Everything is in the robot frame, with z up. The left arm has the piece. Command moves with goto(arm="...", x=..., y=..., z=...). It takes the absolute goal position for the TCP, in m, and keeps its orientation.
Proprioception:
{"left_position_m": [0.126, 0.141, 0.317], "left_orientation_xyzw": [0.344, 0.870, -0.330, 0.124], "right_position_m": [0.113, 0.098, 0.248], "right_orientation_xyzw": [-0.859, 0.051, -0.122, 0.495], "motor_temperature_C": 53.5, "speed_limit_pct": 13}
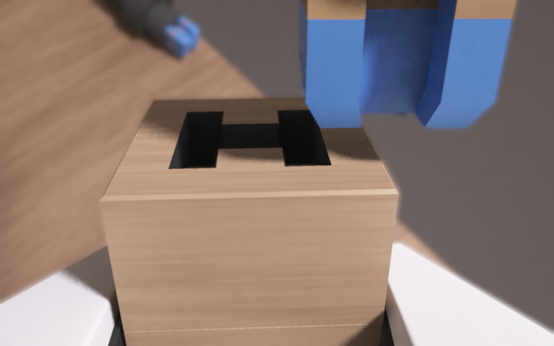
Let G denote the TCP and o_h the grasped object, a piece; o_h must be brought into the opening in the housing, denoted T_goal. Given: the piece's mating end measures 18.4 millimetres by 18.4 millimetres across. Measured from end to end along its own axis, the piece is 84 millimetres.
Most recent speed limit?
13%
